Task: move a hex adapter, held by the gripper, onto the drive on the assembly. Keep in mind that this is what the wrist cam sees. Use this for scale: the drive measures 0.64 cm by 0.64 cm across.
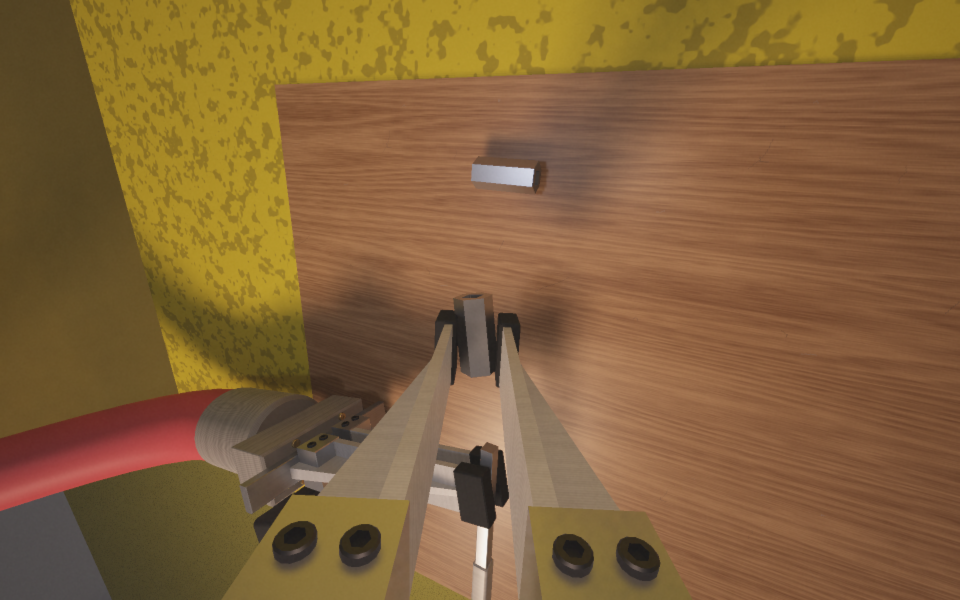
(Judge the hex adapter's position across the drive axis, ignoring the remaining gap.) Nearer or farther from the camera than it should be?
nearer
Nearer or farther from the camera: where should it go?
farther
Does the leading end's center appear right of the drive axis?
No
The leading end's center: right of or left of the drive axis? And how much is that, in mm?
Left, 6.1 mm
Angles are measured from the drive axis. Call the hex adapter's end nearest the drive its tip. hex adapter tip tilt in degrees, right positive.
7
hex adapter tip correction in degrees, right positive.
-7
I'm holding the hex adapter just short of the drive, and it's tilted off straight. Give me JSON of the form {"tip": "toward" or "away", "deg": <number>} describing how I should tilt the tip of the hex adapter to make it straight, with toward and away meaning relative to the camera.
{"tip": "away", "deg": 3}
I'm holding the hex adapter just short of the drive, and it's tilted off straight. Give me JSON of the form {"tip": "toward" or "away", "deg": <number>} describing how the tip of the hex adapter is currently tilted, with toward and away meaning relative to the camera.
{"tip": "toward", "deg": 3}
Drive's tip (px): [489, 447]
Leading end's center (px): [479, 370]
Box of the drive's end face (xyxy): [480, 441, 498, 454]
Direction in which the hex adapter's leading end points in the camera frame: [0.09, 0.98, 0.20]
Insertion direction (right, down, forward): [-0.04, 0.97, 0.25]
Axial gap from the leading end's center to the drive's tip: 41.4 mm
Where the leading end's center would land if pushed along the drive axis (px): [475, 456]
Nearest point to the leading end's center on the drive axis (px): [494, 364]
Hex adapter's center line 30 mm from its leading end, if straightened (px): [482, 300]
